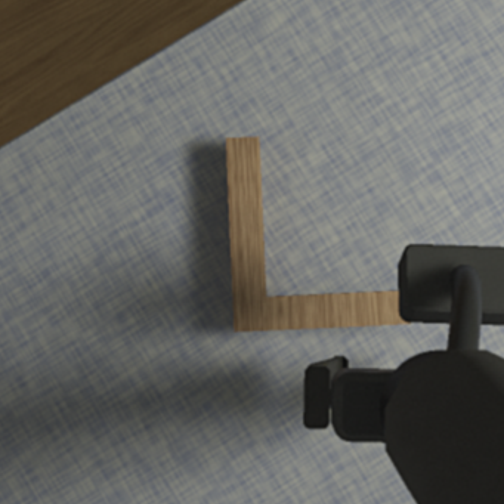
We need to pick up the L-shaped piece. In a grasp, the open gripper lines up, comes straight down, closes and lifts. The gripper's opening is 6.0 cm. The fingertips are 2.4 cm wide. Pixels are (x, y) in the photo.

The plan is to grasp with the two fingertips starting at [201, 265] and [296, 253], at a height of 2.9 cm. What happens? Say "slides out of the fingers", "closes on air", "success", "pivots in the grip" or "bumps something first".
closes on air
